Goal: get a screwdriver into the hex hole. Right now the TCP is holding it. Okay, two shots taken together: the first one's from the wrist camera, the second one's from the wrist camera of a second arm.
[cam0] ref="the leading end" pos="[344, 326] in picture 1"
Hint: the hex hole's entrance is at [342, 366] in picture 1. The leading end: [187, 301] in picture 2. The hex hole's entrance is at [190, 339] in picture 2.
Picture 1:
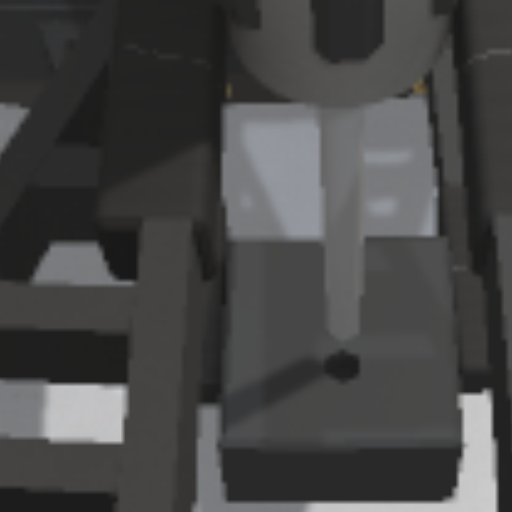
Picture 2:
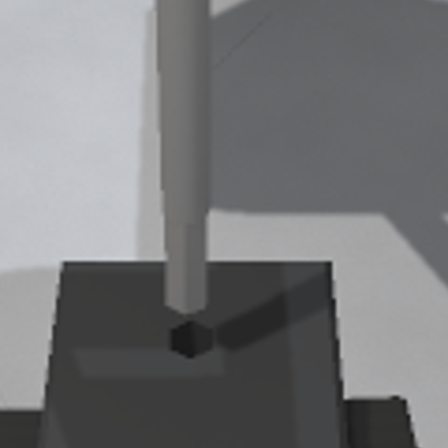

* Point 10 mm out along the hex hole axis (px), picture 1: [343, 321]
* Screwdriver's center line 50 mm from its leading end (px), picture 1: [340, 75]
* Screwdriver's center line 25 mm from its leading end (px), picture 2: [183, 43]
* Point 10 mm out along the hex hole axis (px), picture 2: [188, 268]
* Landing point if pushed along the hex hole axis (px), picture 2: [189, 349]
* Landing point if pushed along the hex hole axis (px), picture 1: [343, 357]
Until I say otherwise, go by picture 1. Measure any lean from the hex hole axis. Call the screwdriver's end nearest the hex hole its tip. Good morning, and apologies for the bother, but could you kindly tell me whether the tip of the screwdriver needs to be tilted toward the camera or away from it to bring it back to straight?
Toward
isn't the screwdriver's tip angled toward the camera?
no
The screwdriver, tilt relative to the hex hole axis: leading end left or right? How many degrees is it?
Right, 0.7 degrees
